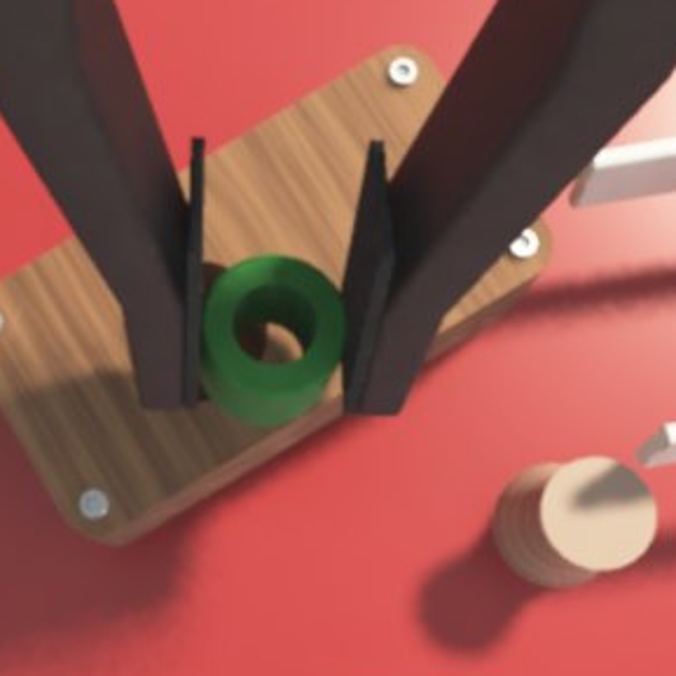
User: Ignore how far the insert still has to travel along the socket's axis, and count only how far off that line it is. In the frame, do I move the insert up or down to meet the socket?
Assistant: up

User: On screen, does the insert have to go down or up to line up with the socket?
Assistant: Up

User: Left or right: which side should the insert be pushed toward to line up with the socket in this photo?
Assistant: left

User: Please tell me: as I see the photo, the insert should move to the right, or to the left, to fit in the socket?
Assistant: To the left

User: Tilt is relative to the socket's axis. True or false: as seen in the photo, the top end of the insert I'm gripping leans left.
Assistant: False

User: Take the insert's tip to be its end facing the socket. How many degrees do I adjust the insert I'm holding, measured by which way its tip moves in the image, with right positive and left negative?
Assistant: 3°

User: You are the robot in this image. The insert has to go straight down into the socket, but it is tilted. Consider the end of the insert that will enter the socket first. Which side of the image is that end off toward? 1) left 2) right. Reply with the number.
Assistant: 1

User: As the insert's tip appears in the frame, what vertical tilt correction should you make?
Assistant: Tip tilted up

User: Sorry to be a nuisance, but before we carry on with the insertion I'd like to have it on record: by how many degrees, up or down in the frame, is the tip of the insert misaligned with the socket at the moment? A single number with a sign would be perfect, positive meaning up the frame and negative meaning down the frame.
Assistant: -2°
